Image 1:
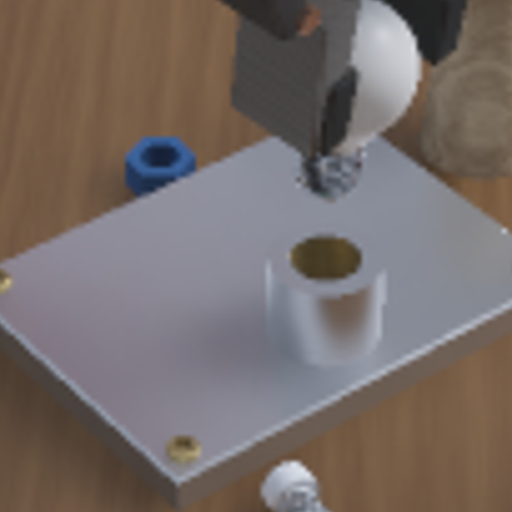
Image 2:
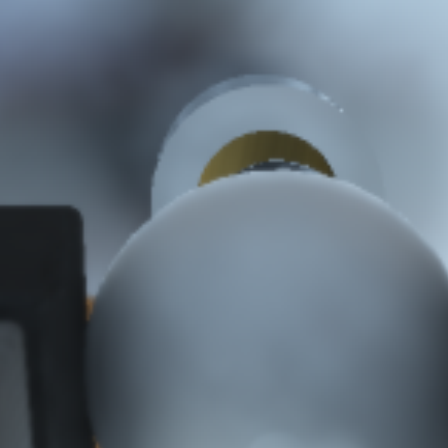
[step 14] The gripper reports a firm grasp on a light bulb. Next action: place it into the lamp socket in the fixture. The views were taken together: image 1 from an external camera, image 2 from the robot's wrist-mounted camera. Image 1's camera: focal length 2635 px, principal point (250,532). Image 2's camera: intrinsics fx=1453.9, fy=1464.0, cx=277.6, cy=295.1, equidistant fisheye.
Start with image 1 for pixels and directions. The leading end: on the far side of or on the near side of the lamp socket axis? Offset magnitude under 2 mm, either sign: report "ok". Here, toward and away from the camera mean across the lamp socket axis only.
ok
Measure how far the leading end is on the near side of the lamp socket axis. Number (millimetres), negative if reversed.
-0.4
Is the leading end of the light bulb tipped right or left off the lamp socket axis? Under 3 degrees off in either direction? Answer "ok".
left
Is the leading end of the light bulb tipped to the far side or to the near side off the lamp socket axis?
far side
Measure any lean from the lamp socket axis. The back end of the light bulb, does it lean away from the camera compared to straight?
No
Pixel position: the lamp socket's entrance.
(326,258)
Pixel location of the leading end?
(326,177)
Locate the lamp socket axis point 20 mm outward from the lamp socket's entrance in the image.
(329,170)
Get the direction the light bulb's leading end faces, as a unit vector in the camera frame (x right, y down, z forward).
[-0.11, 0.60, 0.79]
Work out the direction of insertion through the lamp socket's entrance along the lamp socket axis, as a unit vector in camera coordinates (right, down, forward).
[-0.01, 0.71, 0.70]
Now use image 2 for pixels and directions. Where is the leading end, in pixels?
(277,227)
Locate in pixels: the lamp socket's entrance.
(268,202)
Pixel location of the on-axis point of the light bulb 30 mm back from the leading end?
(277,388)
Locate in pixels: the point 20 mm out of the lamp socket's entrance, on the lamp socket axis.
(278,239)
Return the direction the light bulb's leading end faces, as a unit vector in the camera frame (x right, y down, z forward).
[0.00, -0.38, 0.93]
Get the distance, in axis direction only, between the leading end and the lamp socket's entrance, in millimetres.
18.2 mm
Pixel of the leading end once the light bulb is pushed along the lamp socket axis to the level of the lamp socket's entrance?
(268,195)
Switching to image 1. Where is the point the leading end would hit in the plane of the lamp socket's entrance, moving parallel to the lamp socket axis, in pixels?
(323,256)
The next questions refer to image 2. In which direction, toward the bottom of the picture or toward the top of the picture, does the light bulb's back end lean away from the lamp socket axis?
down
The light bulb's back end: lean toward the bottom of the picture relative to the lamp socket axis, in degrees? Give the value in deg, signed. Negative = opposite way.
10
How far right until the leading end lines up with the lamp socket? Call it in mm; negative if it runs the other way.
0.0
